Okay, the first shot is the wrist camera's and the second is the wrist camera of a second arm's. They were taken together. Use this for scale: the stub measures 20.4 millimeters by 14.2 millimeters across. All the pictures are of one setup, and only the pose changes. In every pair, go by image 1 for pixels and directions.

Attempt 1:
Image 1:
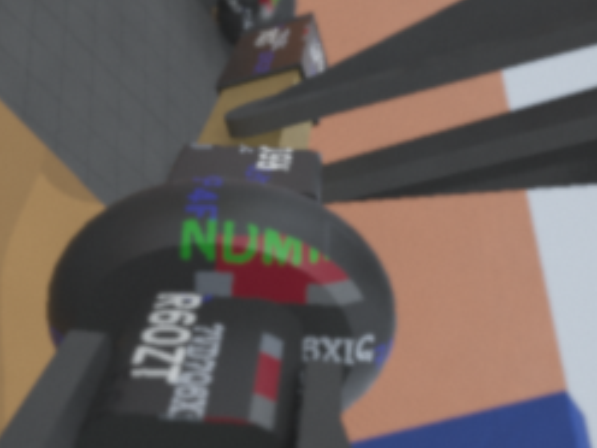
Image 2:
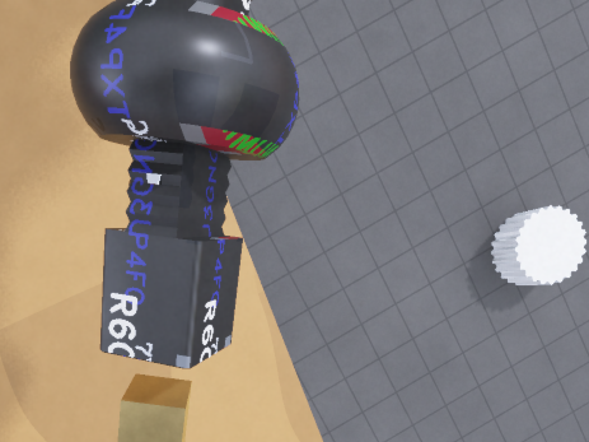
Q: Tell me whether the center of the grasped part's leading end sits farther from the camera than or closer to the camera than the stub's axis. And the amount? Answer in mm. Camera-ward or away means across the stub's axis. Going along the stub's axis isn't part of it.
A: closer, 4 mm
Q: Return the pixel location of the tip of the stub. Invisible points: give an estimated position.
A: (240, 192)

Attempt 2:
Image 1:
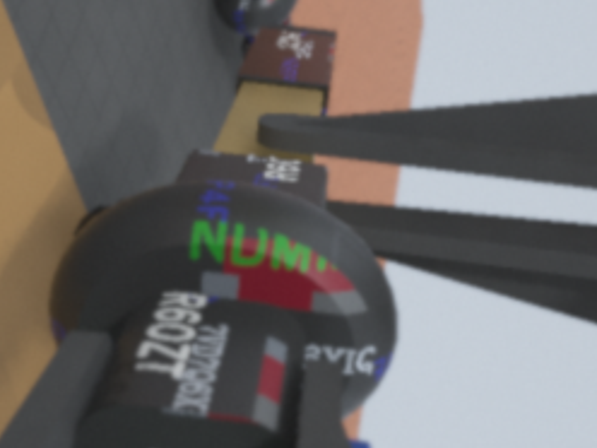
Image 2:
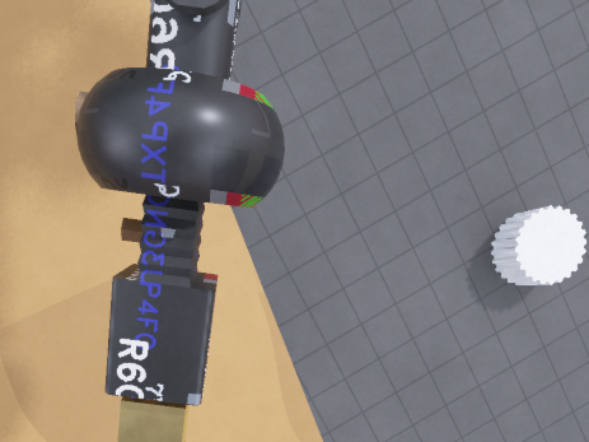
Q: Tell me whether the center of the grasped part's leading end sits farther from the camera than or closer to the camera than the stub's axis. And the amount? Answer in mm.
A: 0 mm
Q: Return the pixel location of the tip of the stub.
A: (255, 204)

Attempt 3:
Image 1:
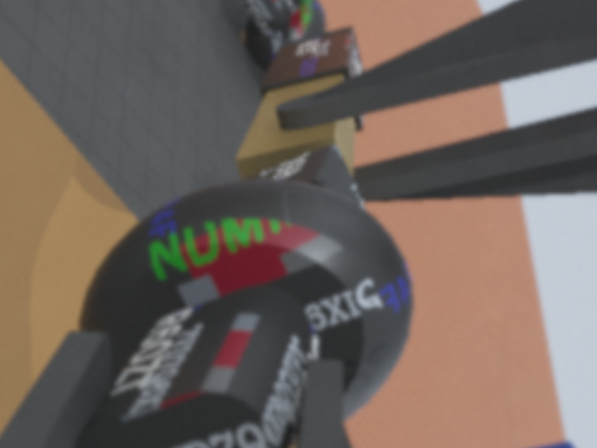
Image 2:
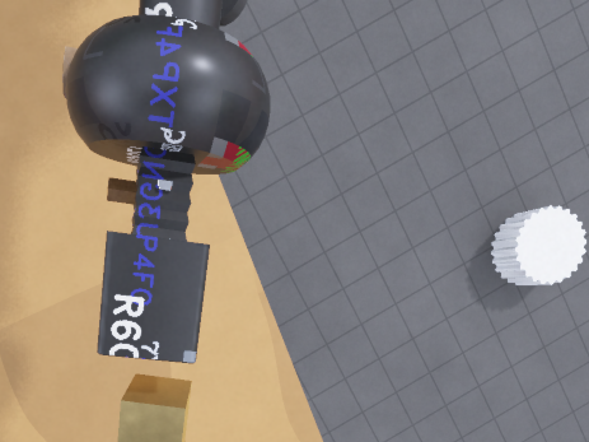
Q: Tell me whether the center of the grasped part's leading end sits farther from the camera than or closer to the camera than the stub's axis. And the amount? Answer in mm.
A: farther, 4 mm
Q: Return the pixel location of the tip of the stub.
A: (293, 181)
